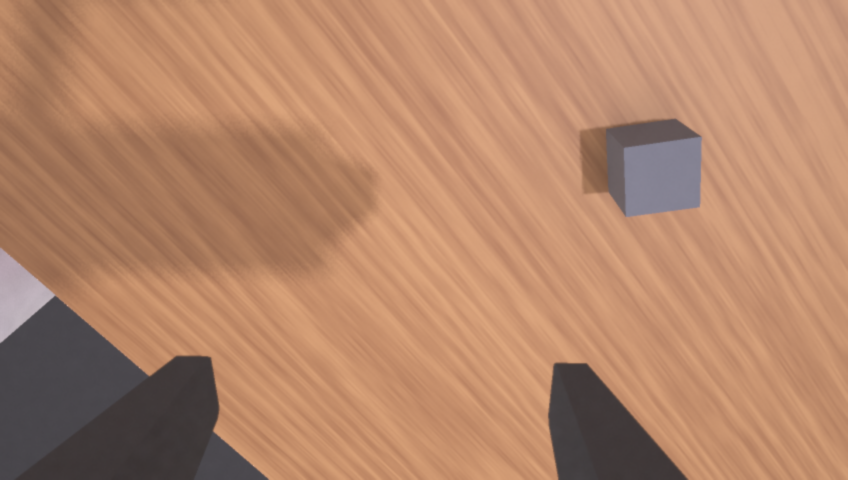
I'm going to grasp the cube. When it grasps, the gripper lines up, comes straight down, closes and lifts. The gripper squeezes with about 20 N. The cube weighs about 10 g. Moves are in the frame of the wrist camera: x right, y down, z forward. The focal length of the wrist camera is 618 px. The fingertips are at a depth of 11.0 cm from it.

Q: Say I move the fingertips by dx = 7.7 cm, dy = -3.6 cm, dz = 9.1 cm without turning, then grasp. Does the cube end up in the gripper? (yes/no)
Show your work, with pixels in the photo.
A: Open fingertips: [544, 209] and [729, 211]
Their height above the table: 1.2 cm
Way in: clear.
The fingers overlap it by 1.0 cm from their tips.
Width at the pads: 2.2 cm
Once gripped, the pads press on it head-on.
Weight: about 10 g
Center of mass: [651, 166], 1.0 cm horizontally from the middle of where it's gripped
The pads can hold that.
Answer: yes

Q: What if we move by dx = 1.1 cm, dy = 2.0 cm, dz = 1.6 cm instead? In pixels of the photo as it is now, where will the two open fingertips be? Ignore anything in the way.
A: [297, 459] and [589, 466]
